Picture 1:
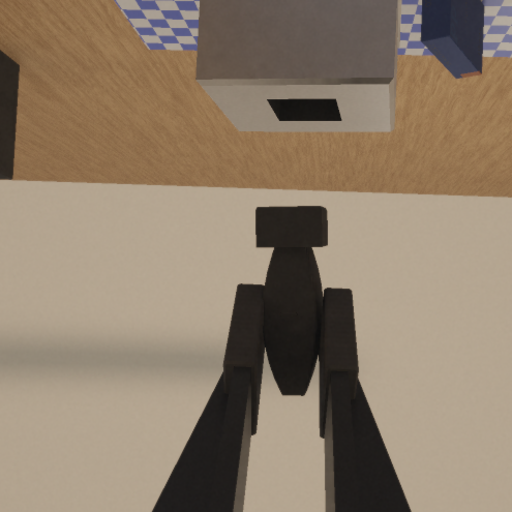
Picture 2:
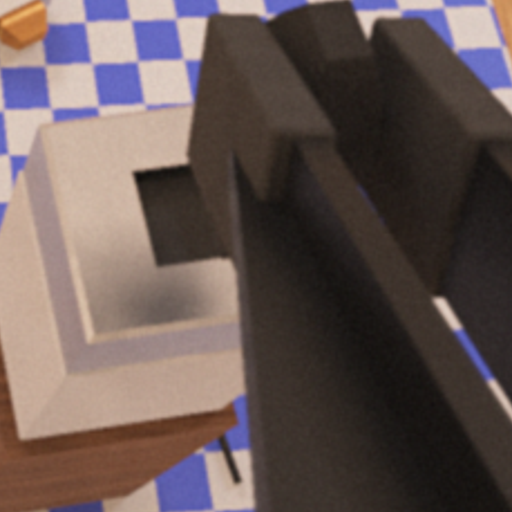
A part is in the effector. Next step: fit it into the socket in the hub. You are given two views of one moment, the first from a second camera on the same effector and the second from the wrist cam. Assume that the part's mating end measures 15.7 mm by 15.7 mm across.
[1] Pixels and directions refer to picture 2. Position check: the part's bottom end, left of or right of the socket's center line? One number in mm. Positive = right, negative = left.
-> 2
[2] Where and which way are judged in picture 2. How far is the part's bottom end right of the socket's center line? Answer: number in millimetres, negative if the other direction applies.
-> 2
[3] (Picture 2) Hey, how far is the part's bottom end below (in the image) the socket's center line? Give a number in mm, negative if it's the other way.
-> 9
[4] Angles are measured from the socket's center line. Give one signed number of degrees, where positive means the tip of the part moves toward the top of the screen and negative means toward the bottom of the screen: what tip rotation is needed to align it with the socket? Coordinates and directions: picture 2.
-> 7.6
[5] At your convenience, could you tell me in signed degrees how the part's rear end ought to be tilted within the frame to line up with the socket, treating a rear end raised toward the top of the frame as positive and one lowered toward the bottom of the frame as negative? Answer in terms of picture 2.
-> -7.6°
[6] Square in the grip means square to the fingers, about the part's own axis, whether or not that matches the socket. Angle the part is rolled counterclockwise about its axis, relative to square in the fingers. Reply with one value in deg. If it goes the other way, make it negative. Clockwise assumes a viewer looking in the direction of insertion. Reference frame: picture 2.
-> 7.6
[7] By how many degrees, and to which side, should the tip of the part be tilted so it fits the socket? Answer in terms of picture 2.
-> 3.3° to the left
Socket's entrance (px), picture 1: (305, 110)
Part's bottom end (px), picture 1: (292, 207)
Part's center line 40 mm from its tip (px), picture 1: (295, 367)
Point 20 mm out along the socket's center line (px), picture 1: (302, 186)
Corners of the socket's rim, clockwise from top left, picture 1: (266, 99), (336, 98), (342, 120), (279, 120)
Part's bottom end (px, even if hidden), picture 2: (257, 207)
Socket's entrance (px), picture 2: (192, 211)
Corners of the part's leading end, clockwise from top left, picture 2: (194, 169), (290, 157), (322, 246), (222, 259)
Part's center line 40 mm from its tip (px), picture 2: (325, 57)
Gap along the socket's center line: 27 mm
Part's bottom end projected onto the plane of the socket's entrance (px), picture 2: (210, 261)
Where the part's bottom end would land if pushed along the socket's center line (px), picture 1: (298, 98)
